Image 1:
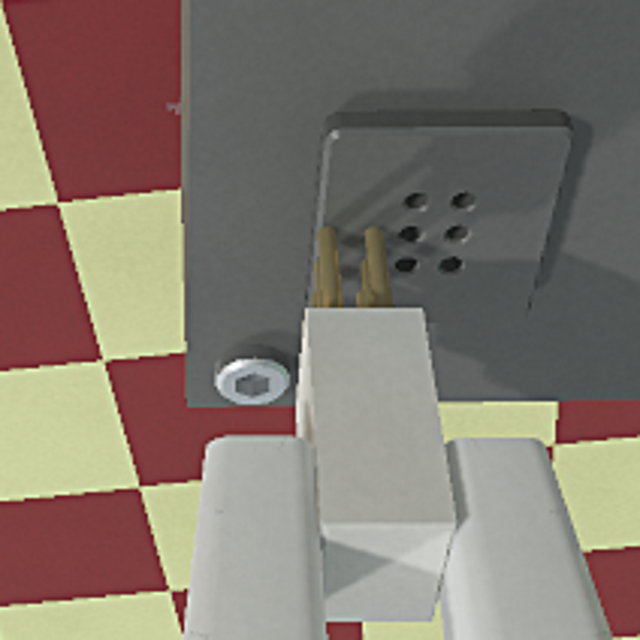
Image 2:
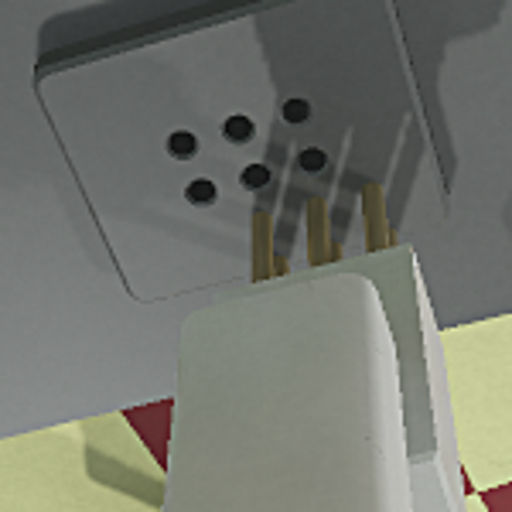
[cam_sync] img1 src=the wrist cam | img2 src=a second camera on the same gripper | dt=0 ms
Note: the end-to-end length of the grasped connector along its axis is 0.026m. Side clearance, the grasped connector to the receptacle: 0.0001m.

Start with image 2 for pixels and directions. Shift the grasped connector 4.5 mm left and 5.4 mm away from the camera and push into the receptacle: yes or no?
No. That move goes the wrong way. Shift the grasped connector 4.5 mm left and 5.4 mm toward the camera. Then push it straight in.
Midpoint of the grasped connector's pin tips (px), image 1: (346, 264)
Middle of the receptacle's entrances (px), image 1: (434, 235)
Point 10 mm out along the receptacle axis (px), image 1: (456, 341)
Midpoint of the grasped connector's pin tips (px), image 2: (324, 228)
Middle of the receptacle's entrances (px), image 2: (247, 153)
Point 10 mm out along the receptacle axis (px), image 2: (247, 251)
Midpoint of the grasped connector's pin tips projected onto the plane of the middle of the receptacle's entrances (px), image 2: (324, 226)
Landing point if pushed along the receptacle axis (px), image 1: (345, 262)
